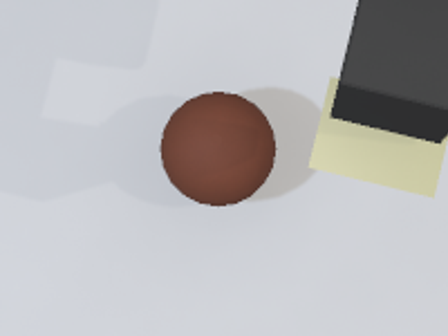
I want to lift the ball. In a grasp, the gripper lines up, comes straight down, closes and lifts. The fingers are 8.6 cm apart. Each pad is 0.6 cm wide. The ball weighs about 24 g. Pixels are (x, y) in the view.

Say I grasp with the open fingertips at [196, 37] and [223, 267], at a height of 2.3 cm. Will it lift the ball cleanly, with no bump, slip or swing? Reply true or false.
true
